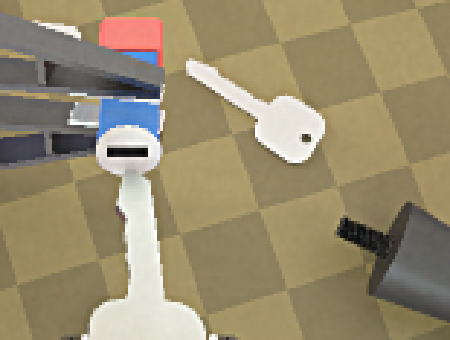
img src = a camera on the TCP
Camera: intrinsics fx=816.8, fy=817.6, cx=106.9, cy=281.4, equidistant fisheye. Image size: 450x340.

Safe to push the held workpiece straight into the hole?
Not yet. Swing the held workpiece's rear end 6° left and 8° towards the camera, pivoting on its tip. Twist it 11° counterclockwise, as seen from its rear end. Move the held workpiece 4.3 mm towards the camera. Then push it straight in.
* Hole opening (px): [128, 151]
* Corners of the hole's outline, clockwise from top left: [107, 146], [148, 146], [148, 156], [108, 156]
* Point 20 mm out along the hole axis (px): [126, 215]
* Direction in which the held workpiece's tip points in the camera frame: [-0.06, -0.82, 0.57]
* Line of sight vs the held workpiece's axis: 48°
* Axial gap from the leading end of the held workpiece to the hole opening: 1.9 mm
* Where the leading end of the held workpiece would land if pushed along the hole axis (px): [129, 167]
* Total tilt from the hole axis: 10°
